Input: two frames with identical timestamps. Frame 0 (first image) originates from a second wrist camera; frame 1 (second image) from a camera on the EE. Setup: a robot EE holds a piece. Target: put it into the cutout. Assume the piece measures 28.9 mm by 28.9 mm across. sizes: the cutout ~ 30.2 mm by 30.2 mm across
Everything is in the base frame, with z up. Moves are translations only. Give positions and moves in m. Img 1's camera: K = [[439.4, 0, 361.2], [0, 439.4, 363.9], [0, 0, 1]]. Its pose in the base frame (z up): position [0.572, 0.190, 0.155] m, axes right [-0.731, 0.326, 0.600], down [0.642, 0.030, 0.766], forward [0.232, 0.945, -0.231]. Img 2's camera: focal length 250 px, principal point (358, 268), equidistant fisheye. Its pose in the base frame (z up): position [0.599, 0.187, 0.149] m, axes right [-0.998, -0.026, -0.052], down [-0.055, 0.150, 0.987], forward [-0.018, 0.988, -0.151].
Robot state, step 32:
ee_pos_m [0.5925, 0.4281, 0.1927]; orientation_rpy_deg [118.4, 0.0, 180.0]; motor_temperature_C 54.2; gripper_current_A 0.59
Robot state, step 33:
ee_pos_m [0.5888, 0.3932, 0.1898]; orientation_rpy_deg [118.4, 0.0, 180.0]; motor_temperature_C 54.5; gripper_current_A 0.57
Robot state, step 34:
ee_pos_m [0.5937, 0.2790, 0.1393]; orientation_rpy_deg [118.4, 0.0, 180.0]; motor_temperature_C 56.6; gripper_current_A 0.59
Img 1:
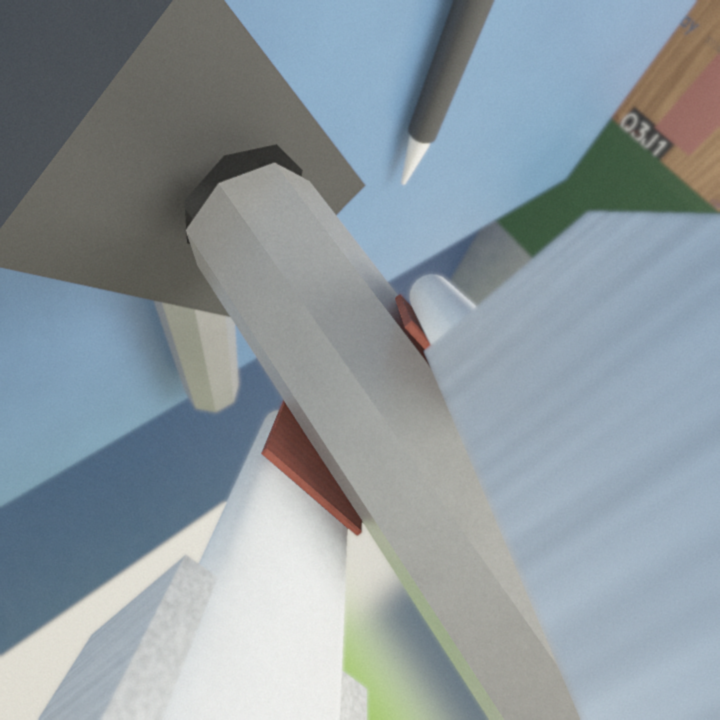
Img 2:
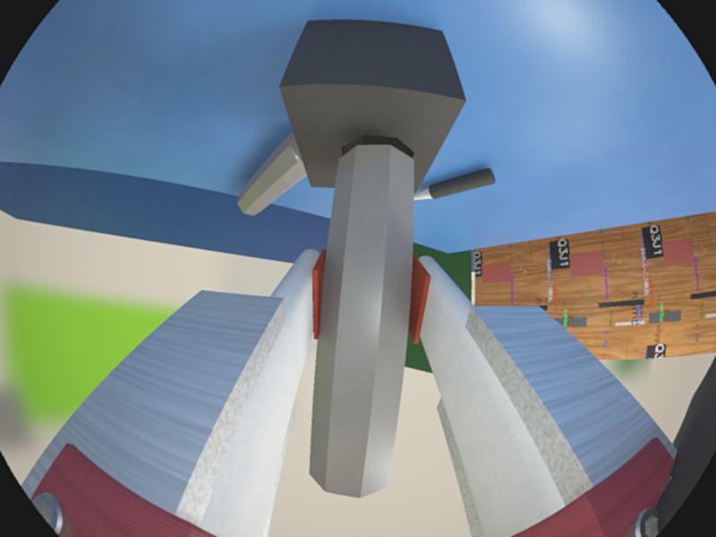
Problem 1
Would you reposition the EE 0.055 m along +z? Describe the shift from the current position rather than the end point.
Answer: [0.0000, 0.0000, 0.0550]
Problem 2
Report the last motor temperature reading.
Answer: 56.6 C
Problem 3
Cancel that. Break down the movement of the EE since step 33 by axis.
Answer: [0.0049, -0.1142, -0.0505]
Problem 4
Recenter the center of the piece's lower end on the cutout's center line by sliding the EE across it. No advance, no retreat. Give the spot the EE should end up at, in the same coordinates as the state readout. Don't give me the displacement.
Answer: [0.5935, 0.2836, 0.1393]
